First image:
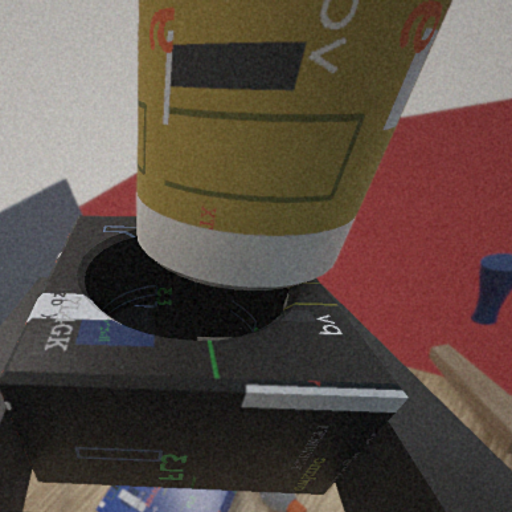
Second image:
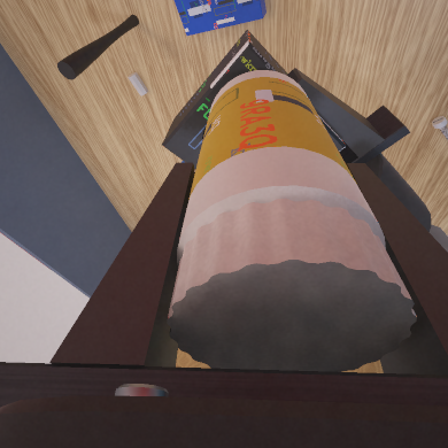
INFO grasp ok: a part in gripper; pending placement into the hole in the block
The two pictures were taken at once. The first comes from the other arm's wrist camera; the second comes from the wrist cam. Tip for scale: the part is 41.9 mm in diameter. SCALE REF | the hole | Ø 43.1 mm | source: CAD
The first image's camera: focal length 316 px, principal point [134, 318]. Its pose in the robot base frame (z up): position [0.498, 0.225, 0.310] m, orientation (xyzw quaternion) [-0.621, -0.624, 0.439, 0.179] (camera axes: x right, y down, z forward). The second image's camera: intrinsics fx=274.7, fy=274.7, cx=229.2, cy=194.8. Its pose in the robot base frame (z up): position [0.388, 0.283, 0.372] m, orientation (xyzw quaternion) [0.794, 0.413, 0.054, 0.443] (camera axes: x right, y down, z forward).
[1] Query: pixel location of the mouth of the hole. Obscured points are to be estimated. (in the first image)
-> [184, 268]
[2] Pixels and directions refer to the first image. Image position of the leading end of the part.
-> [229, 243]
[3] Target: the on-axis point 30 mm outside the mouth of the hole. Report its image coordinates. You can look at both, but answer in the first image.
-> [203, 99]
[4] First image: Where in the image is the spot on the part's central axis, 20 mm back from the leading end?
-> [250, 143]
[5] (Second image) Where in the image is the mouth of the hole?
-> [252, 145]
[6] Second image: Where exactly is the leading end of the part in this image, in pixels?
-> [259, 122]
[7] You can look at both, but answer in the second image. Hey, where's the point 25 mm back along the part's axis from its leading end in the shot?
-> [263, 151]
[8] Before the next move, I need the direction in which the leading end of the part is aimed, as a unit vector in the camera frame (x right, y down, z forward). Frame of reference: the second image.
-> [0.03, -0.62, 0.78]
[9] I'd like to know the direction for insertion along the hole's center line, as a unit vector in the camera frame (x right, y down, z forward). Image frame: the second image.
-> [0.03, -0.62, 0.78]
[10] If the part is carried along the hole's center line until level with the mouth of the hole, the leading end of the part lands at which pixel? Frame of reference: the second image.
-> [259, 119]
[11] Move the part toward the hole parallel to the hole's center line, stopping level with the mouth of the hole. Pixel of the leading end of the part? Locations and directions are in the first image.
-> [227, 254]
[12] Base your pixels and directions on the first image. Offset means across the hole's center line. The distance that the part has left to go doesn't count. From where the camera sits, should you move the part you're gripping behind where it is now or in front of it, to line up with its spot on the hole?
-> In front
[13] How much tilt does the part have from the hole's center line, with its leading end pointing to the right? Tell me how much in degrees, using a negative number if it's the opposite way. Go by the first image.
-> 0.0
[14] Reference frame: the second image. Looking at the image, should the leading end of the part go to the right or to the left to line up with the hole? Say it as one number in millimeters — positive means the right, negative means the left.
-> -4
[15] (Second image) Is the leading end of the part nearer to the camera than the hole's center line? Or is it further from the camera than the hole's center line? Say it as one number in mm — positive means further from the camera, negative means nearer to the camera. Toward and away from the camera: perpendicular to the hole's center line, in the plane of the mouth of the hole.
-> -12
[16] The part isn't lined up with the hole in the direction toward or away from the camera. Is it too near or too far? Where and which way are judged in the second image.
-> Too near
